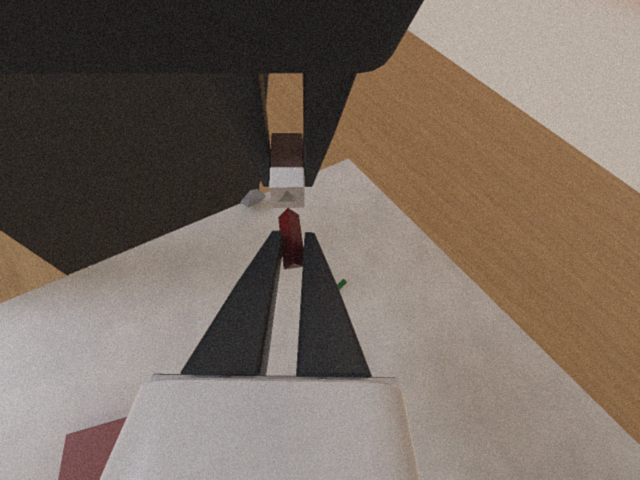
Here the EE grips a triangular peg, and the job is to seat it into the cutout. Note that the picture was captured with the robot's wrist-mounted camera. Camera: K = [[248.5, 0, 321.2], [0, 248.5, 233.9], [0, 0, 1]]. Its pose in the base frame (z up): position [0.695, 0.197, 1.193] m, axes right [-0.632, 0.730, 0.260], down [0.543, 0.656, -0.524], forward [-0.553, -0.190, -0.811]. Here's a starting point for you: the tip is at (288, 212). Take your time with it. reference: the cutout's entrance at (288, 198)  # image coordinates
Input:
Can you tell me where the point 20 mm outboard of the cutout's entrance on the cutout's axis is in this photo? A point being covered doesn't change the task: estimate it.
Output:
(288, 222)
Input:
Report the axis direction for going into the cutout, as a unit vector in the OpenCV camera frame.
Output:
[-0.06, -0.90, 0.43]
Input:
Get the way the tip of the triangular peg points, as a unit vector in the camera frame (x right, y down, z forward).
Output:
[-0.16, -0.92, 0.35]
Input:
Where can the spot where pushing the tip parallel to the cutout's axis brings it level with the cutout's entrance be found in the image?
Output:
(288, 198)
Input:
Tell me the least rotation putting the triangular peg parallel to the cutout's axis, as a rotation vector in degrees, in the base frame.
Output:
[1, -2, -6]
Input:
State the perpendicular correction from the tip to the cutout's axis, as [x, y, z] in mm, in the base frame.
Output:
[0.1, -0.1, -0.1]
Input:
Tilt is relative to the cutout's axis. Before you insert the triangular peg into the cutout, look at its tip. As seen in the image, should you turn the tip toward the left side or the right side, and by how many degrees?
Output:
The right side, 5.9 degrees
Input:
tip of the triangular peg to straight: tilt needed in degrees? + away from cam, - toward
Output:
+3.6°
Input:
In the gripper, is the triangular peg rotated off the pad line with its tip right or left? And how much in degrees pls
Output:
left, 10.3°
